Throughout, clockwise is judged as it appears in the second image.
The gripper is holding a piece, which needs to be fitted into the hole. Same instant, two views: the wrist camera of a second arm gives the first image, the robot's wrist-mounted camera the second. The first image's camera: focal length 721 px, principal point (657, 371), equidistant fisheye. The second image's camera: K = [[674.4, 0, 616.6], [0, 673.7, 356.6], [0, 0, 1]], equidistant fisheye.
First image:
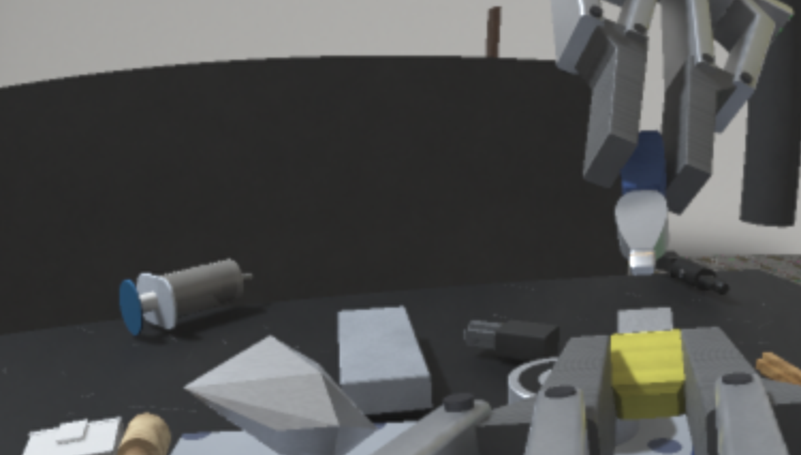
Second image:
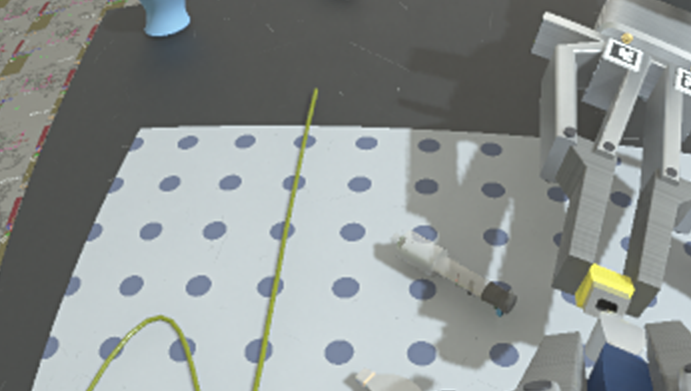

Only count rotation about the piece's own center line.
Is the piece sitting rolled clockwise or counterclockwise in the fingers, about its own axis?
Clockwise
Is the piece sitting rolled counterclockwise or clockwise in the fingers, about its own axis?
Clockwise
